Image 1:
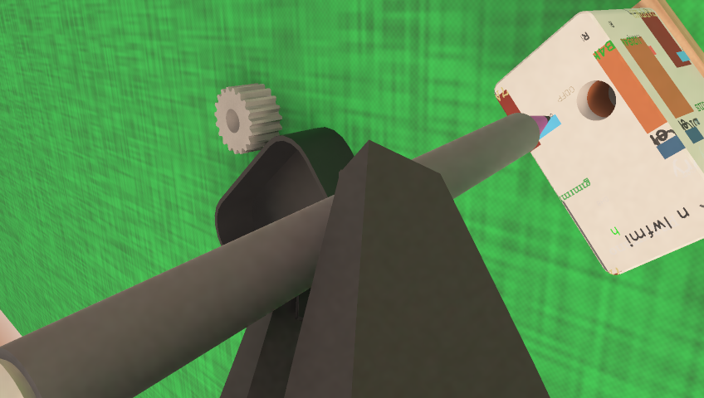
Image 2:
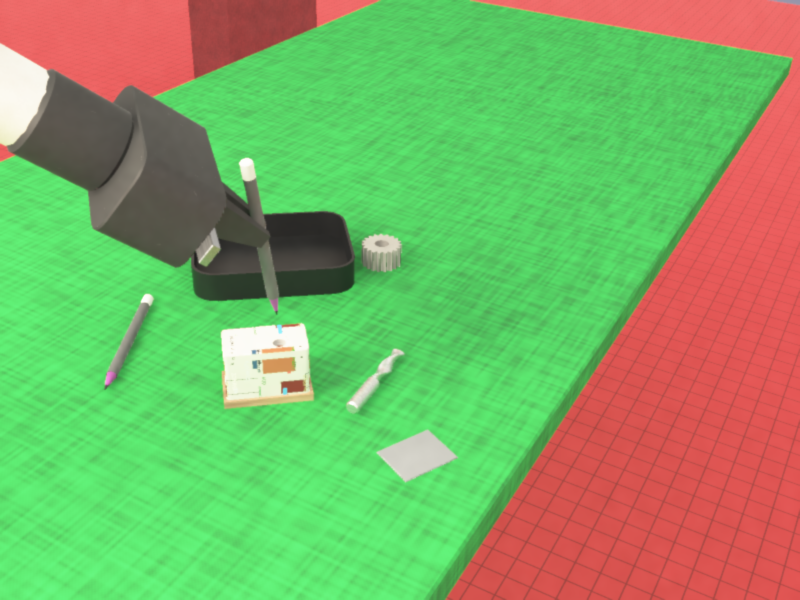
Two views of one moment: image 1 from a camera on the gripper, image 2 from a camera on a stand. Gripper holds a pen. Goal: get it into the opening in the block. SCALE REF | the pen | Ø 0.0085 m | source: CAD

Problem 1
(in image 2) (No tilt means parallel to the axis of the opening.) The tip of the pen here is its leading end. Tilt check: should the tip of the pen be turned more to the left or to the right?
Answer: left
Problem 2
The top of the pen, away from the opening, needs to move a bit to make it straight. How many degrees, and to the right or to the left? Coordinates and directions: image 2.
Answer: 7° to the right
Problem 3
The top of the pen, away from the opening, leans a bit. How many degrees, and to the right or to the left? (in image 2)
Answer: 7° to the left
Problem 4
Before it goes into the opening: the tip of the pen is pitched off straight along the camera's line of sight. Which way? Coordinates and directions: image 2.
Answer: Away from the lens
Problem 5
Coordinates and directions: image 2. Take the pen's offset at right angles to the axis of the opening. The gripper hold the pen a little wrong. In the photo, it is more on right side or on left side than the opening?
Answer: Left side
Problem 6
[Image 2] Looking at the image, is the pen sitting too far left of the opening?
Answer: Yes
